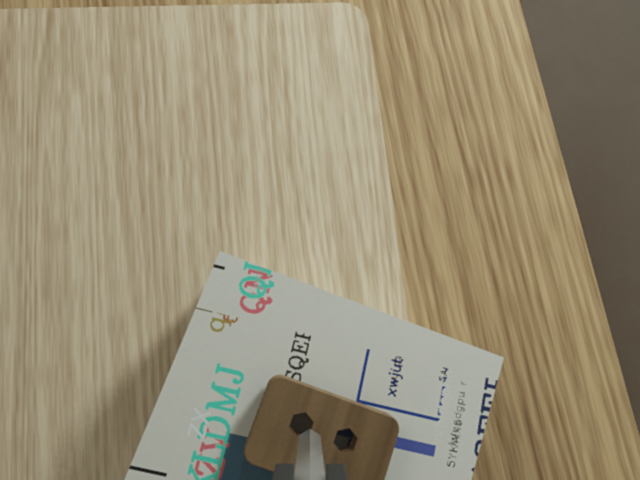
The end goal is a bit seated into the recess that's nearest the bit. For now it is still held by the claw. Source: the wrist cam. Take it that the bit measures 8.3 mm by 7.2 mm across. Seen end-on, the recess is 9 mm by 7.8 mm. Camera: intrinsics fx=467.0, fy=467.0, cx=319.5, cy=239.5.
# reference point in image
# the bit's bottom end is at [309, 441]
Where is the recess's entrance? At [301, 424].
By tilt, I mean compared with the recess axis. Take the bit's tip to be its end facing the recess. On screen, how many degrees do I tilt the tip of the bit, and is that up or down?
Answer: 2°, up
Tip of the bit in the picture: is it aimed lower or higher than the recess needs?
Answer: lower
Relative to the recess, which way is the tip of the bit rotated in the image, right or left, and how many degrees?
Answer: Right, 5 degrees
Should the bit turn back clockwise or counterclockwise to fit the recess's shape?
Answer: clockwise
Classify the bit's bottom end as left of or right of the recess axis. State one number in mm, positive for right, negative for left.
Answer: 2.1
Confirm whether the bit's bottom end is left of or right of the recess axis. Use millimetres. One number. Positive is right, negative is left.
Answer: 2.1
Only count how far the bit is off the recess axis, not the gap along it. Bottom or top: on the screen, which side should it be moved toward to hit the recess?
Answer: top
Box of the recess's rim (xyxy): [289, 412, 313, 437]
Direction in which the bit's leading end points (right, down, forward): [-0.02, 0.21, 0.98]
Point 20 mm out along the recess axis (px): [306, 438]
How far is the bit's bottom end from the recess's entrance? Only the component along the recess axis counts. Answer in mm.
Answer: Can't tell exactly from nearly end-on: about 0 to 12 mm. A side view would help.
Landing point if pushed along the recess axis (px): [307, 435]
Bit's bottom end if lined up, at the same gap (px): [303, 430]
